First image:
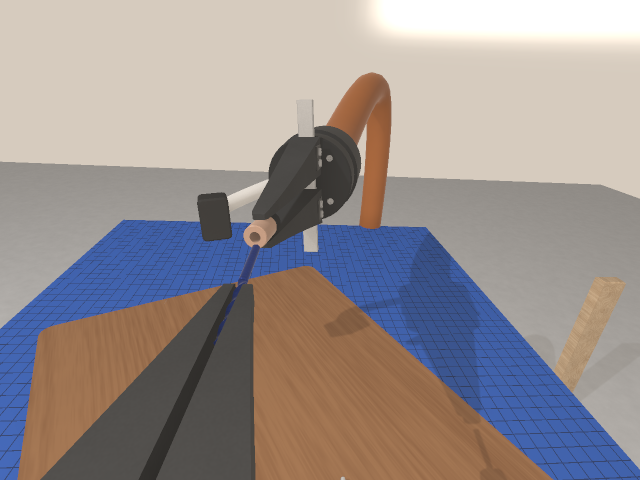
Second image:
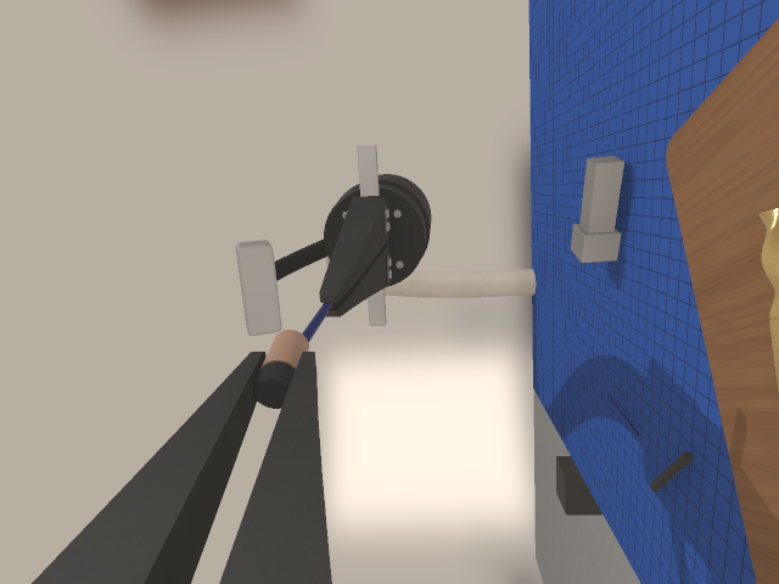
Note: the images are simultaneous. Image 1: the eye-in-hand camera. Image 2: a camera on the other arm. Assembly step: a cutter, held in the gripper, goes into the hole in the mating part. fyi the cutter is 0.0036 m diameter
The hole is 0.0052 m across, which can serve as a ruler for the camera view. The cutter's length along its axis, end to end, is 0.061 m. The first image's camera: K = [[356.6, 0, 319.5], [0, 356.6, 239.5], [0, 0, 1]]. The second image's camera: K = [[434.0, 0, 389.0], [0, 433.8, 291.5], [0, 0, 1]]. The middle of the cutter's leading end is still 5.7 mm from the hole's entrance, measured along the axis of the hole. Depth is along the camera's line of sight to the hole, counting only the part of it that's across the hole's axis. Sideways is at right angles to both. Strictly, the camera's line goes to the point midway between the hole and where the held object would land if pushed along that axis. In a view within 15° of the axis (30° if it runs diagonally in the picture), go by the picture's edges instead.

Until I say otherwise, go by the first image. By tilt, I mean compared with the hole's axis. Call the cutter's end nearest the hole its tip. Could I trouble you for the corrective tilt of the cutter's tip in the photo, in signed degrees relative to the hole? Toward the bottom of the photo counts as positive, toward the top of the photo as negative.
+6°
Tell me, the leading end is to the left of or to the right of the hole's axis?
Right
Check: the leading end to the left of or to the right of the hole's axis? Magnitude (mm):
Right, 2.4 mm
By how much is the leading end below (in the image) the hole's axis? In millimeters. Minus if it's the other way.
2.6
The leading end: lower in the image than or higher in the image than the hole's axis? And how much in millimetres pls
Lower, 2.6 mm
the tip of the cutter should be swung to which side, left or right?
right
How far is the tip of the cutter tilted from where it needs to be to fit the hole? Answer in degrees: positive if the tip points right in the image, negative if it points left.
-8°
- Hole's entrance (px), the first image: [255, 237]
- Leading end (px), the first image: [256, 247]
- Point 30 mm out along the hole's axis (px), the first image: [228, 264]
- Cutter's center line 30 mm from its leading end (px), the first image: [241, 286]
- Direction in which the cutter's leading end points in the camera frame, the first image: [0.03, -0.46, 0.89]
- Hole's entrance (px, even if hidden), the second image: [291, 344]
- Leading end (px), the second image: [303, 340]
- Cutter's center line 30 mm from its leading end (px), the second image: [326, 307]
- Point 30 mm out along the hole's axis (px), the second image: [307, 300]
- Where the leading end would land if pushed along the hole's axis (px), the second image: [300, 350]
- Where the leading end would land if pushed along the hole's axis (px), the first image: [260, 242]
